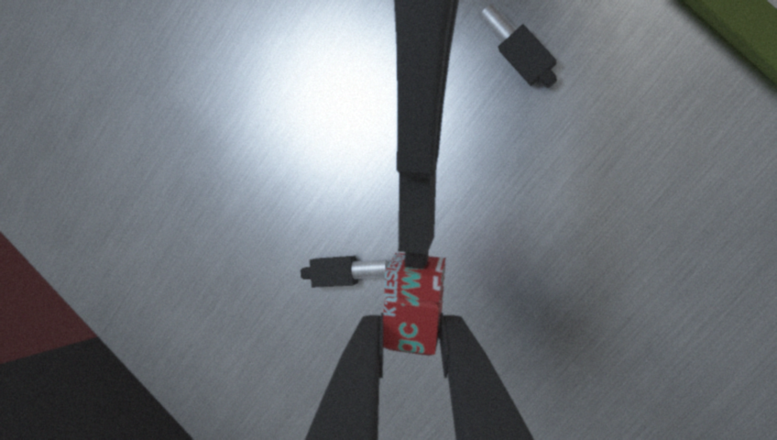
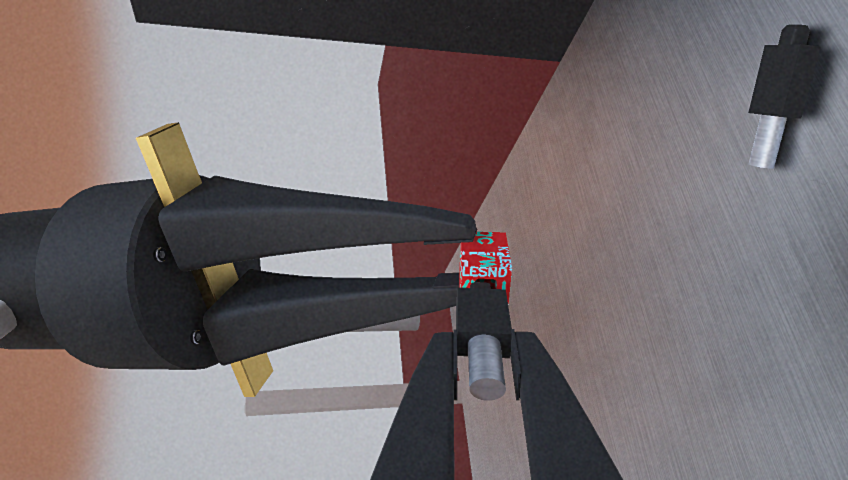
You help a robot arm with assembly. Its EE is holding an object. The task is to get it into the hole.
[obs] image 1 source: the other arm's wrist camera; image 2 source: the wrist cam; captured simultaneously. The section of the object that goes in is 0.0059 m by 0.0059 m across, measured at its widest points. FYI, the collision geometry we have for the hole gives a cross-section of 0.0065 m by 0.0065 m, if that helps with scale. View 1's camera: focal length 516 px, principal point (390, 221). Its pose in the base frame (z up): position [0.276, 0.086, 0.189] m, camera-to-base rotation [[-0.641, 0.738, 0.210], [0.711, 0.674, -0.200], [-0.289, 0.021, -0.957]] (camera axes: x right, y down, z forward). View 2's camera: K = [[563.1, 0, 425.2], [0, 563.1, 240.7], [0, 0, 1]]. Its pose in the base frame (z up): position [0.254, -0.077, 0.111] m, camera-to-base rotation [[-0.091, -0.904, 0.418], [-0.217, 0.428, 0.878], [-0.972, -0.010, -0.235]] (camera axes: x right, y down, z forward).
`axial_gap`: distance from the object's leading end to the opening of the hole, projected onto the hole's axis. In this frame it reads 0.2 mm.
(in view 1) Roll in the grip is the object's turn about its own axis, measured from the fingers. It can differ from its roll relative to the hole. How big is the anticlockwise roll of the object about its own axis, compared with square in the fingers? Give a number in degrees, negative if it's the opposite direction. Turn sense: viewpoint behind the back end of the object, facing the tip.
-4
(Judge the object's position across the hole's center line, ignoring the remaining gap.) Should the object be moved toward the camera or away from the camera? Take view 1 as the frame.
away from the camera
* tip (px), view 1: (416, 265)
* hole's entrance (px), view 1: (416, 264)
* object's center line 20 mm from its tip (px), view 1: (418, 192)
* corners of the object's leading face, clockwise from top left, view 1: (409, 261), (425, 263), (423, 269), (406, 267)
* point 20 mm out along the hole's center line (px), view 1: (421, 191)
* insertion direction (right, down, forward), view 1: [-0.04, 0.96, 0.29]
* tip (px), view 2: (479, 288)
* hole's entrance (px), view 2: (485, 288)
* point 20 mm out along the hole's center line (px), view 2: (489, 329)
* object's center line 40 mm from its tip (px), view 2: (486, 378)
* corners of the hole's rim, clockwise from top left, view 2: (475, 278), (497, 279), (495, 297), (473, 296)
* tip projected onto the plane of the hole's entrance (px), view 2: (479, 288)
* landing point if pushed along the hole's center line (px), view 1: (416, 266)
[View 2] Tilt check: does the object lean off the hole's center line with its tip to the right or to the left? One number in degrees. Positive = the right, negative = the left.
0
